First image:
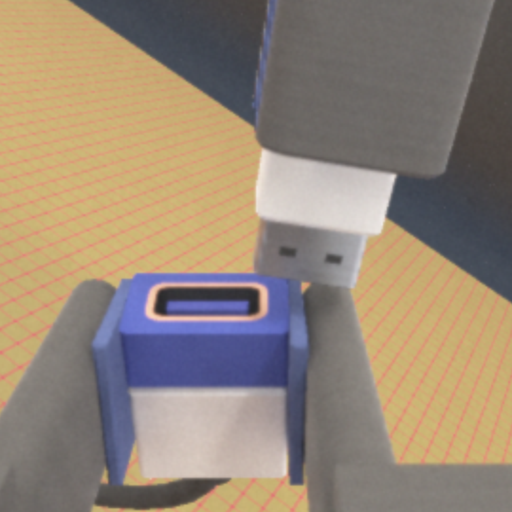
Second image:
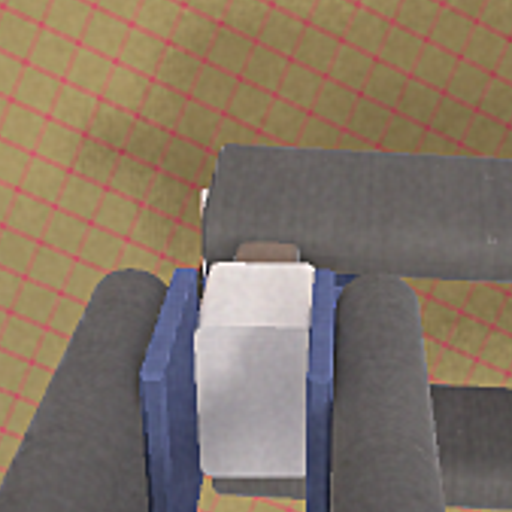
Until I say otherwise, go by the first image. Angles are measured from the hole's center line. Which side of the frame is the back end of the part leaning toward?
Right

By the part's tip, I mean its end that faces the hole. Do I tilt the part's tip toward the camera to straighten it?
No.

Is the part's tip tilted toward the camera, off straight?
Yes.

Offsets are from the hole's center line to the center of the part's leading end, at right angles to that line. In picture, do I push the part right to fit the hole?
No

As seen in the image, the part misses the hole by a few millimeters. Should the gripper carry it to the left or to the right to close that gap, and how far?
To the left, 14.3 mm

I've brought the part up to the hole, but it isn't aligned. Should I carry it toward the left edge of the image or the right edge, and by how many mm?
The left edge, 14.3 mm

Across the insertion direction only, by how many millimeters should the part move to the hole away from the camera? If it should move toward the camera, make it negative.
-0.9 mm

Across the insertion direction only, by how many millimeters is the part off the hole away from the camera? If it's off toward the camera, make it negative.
+0.9 mm

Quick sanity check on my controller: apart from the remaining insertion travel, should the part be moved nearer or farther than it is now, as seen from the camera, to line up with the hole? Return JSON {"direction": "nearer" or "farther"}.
{"direction": "nearer"}
